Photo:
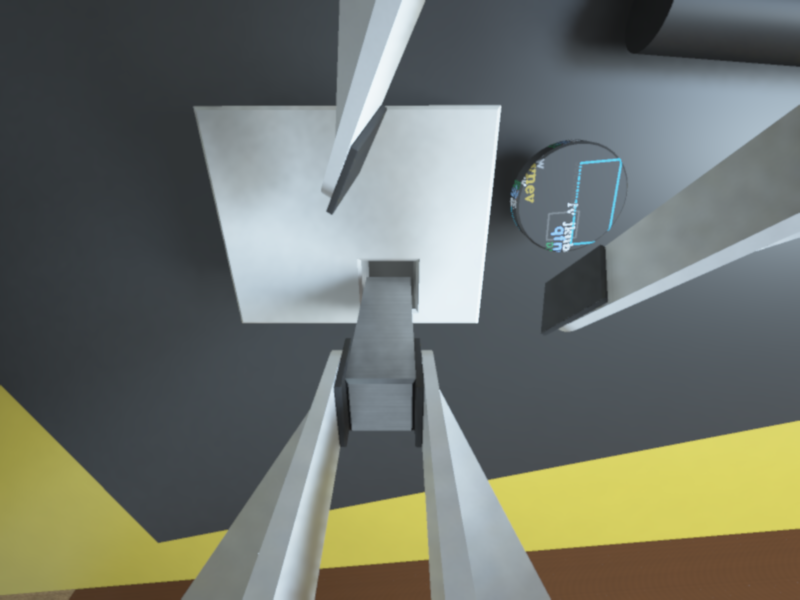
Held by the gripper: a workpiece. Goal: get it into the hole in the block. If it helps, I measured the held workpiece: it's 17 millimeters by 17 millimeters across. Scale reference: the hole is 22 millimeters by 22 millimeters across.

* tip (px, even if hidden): (388, 295)
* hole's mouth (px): (388, 286)
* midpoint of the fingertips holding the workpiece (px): (383, 365)
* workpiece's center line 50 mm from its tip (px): (383, 374)
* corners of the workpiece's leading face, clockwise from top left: (368, 278), (407, 278), (407, 312), (370, 312)
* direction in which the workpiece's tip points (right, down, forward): [0.00, -0.45, 0.89]
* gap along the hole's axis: 4.3 mm
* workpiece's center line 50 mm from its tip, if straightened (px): (383, 374)
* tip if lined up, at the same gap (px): (388, 291)
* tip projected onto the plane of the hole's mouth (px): (389, 291)
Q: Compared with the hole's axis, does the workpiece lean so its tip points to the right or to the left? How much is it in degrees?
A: 0°
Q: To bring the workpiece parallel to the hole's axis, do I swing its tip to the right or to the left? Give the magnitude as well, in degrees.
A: 0°
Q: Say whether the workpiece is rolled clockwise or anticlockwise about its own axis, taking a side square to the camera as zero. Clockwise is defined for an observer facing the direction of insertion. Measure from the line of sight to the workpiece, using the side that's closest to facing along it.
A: anticlockwise
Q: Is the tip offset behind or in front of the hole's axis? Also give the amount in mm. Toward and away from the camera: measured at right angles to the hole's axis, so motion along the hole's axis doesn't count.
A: behind, 1.9 mm
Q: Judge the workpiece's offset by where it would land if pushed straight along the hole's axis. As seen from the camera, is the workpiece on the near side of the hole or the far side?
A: far
